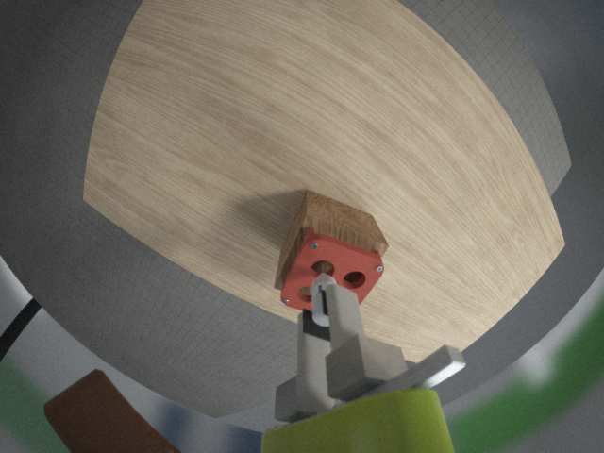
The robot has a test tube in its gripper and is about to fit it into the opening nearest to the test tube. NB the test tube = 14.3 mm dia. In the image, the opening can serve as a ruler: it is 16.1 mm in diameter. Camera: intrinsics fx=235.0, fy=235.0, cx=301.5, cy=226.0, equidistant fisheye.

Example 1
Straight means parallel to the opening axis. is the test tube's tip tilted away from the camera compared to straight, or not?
yes
